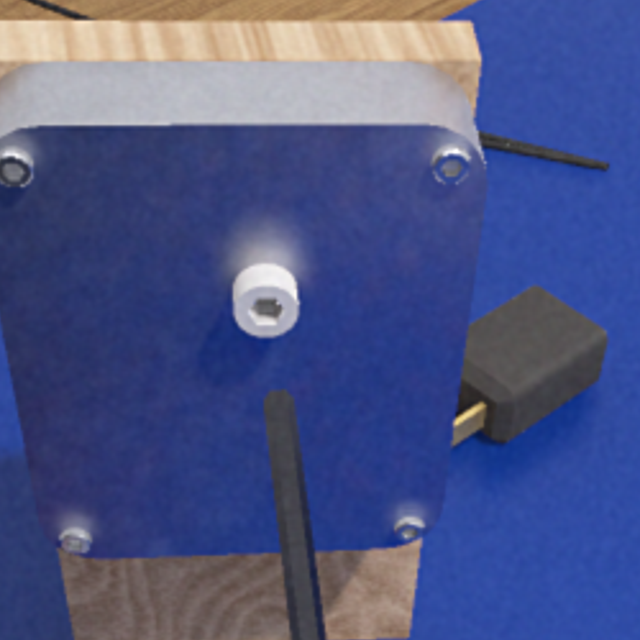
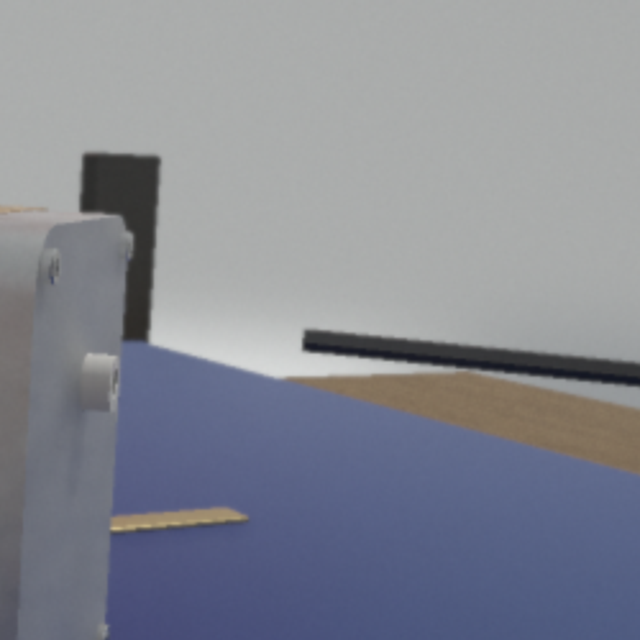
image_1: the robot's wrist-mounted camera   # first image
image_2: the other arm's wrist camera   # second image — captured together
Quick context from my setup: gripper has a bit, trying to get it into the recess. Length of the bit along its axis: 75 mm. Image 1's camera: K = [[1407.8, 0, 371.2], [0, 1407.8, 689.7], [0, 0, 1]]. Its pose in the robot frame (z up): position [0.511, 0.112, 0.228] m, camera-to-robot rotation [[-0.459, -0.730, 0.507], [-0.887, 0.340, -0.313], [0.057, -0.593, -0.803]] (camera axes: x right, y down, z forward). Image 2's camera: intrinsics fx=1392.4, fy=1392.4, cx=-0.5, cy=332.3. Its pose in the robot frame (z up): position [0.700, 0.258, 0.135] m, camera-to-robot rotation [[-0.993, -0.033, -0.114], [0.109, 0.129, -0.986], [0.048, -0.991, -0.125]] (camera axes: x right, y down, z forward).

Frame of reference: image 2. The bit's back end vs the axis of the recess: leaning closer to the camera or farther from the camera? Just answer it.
Farther
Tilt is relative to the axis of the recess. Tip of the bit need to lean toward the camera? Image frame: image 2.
No
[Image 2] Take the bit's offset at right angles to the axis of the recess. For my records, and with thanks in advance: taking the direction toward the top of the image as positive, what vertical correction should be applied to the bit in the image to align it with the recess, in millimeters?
-9 mm
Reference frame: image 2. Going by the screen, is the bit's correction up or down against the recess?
The correction is down on the screen.
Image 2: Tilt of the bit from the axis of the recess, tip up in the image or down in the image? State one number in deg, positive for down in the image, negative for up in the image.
-1
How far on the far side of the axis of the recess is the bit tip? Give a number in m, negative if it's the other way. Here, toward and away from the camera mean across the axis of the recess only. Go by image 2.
-0.001
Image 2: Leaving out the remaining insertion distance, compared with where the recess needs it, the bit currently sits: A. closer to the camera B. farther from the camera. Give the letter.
A
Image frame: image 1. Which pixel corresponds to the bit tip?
(278, 398)
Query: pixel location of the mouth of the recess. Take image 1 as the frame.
(266, 311)
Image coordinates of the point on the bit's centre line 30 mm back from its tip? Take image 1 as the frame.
(302, 588)
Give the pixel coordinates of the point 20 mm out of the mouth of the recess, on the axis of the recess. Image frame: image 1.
(274, 409)
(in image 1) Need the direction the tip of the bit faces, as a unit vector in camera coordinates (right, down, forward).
[-0.13, -0.82, 0.56]
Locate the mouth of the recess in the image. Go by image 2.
(114, 384)
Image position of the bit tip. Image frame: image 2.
(302, 339)
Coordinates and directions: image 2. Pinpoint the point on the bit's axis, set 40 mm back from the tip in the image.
(583, 368)
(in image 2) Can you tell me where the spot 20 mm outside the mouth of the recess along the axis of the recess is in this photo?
(242, 395)
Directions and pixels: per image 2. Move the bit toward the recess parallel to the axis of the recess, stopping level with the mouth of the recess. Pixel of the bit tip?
(118, 325)
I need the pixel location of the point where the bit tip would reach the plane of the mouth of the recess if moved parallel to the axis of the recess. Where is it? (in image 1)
(265, 255)
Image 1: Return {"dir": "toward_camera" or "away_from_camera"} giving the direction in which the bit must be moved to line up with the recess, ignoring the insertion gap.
{"dir": "away_from_camera"}
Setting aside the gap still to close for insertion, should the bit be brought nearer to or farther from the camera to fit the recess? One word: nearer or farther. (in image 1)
farther
